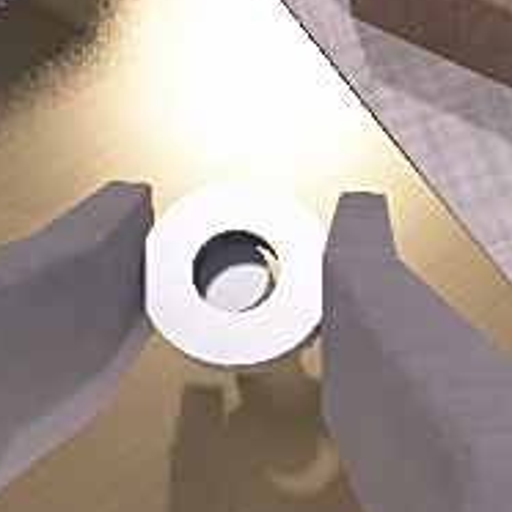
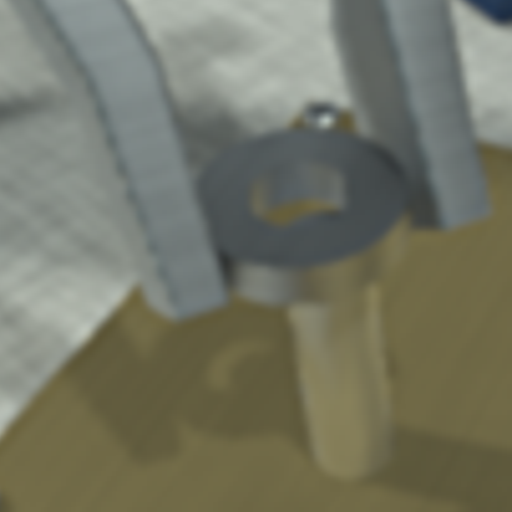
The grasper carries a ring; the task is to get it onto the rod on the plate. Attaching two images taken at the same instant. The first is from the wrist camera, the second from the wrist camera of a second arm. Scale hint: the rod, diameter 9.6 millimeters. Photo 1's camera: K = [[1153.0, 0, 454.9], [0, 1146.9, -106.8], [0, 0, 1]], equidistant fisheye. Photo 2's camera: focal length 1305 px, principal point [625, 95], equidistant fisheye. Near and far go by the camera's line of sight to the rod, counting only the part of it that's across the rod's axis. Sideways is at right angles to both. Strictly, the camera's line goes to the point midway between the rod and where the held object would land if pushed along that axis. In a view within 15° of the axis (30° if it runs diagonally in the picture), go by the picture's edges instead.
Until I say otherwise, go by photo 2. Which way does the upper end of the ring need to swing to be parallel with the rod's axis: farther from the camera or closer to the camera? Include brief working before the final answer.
Leading end at [302, 231]
10 mm back along its center line: [295, 153]
If it were straight, that would be at [291, 150]
The difference has a component of 2.8 px closer to the camera
At about 5.87 px/mm, that's 2.8 / 5.87 = 0.5 mm
Its upper end leans asin(0.5 / 10) = 3° that way, so its leading end points farther from the camera
=> farther
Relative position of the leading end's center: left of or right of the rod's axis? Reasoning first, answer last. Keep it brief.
Leading end at [302, 231], rod at [324, 239]
Gap along the axis ≈ 0.7 mm
Pushed straight on, it lands at [303, 237]
Its miss has a component of 20.4 px left
Scale that way ≈ 9.69 px/mm
Offset = 20.4 / 9.69 = 2.1 mm
=> left
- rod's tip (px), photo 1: [228, 273]
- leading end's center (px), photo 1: [241, 283]
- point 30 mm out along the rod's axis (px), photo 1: [183, 191]
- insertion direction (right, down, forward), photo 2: [-0.04, 0.84, 0.54]
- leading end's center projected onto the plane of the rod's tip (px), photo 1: [242, 285]
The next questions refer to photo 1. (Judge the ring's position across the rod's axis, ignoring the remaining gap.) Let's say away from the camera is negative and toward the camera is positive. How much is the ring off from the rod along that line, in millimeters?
+2.1 mm
